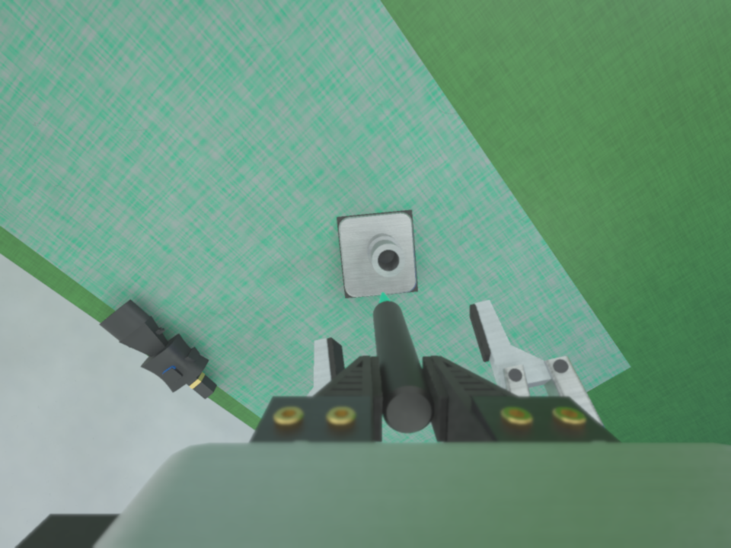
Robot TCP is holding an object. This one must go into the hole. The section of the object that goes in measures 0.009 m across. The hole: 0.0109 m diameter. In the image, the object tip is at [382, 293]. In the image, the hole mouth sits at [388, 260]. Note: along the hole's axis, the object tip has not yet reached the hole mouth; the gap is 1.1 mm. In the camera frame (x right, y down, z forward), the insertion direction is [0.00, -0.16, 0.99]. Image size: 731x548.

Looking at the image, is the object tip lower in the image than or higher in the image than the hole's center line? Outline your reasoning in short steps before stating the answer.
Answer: Tip at [382, 293], hole at [388, 260]
Gap along the axis ≈ 1.1 mm
Pushed straight in, it lands at [382, 293]
Its miss has a component of 32.9 px toward the bottom of the picture
Scale that way ≈ 1.98 px/mm
Offset = 32.9 / 1.98 = 16.6 mm
Final answer: Lower
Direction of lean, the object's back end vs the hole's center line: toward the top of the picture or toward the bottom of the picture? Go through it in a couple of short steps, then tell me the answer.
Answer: Tip at [382, 293]
50 mm back along its center line: [390, 330]
If it were straight, that would be at [389, 322]
The difference has a component of 7.3 px toward the bottom of the picture
At about 2.66 px/mm, that's 7.3 / 2.66 = 2.7 mm
Its back end leans asin(2.7 / 50) = 3° that way, so its tip points toward the top of the picture
Final answer: Down
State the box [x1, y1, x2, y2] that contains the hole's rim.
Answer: [377, 249, 399, 271]
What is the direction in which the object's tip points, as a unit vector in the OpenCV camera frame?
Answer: [-0.01, -0.21, 0.98]
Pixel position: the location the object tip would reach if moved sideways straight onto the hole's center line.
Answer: [388, 260]
